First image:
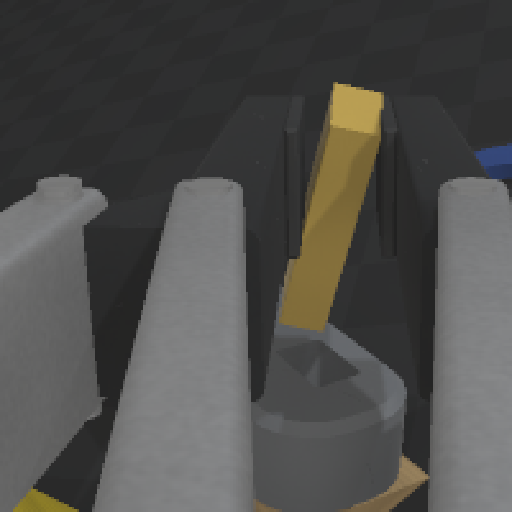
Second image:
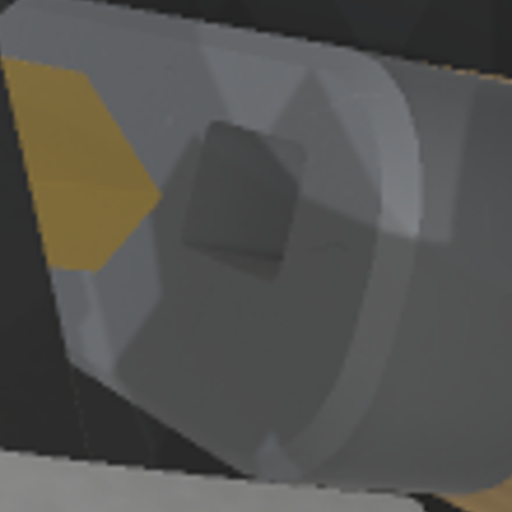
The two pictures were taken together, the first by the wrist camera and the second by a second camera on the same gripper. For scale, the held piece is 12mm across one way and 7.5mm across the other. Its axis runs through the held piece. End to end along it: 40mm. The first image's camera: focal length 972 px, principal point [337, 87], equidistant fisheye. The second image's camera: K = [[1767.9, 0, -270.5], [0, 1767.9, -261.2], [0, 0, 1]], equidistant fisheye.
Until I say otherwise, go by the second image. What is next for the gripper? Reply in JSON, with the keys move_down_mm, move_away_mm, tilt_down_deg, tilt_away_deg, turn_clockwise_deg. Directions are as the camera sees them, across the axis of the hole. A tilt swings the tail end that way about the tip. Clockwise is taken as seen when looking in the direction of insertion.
{"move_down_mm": 0.0, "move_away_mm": -4.4, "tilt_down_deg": -2, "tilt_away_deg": 19, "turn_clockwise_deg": -34}
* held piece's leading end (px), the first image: [303, 303]
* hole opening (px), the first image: [317, 362]
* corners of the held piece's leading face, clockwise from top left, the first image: [284, 275], [327, 284], [323, 332], [278, 323]
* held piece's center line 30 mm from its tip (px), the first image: [343, 161]
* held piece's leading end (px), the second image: [89, 170]
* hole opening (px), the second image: [241, 198]
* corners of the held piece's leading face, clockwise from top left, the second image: [82, 69], [162, 196], [95, 274], [21, 146]
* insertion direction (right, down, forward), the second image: [0.95, 0.25, 0.20]
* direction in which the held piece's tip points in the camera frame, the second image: [0.82, 0.25, 0.51]
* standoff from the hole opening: 9 mm
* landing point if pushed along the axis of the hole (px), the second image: [209, 192]
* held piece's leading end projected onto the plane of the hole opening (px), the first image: [302, 351]

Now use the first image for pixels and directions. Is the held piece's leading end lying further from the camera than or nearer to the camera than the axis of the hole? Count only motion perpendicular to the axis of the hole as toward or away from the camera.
further

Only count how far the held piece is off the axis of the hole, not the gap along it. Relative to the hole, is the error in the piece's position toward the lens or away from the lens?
Away from the lens
